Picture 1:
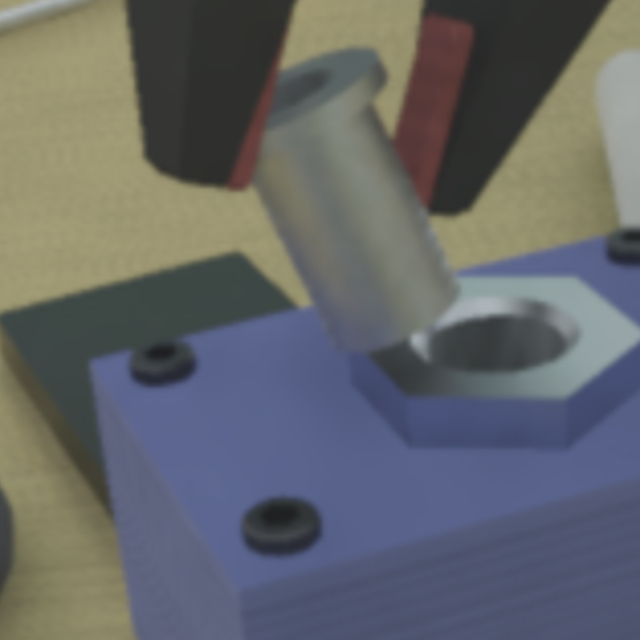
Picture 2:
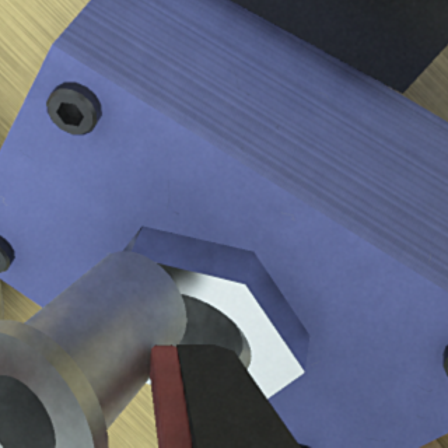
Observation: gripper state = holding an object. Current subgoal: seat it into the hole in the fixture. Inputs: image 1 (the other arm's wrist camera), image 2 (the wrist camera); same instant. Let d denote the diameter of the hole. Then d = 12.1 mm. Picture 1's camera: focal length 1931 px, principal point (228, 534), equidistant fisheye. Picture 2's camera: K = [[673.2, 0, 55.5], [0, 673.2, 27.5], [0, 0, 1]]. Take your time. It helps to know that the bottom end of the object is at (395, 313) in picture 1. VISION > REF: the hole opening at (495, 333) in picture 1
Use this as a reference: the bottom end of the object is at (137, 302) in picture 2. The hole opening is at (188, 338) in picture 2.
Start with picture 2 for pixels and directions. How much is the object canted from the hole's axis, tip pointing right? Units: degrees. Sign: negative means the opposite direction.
+14
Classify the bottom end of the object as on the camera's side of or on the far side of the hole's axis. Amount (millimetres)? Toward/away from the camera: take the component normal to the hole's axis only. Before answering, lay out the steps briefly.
Picture 2: tip at (137, 302), hole at (188, 338)
Picture 1: tip at (395, 313), hole at (495, 333)
Let g be the gap along the axis, d the offset away from picture 2's camera, and s the offset to the right in picture 2
s ≈ -6.5 mm
In picture 2 it looks -1.3 mm out along the axis: 0.81 g + 0.58 d + 0.03 s = -1.3
In picture 1 it looks 2.0 mm out along the axis: 0.89 g - 0.35 d + 0.29 s = 2.0
Solving: g = 2.3 mm, d = -5.2 mm
So: camera's side, 5.2 mm
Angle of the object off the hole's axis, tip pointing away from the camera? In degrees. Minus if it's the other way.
+14
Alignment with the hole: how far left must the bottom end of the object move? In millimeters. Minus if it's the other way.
-6.5
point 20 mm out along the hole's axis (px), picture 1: (484, 111)
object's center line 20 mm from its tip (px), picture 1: (294, 107)
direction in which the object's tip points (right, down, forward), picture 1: [0.44, 0.79, 0.43]
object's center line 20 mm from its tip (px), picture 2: (26, 411)
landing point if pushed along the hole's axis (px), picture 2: (144, 286)
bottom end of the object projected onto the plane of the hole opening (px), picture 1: (397, 338)
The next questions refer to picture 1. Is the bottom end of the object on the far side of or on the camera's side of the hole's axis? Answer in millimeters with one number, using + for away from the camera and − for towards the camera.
+0.1
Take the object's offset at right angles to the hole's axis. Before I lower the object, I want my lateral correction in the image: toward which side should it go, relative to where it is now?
The right.
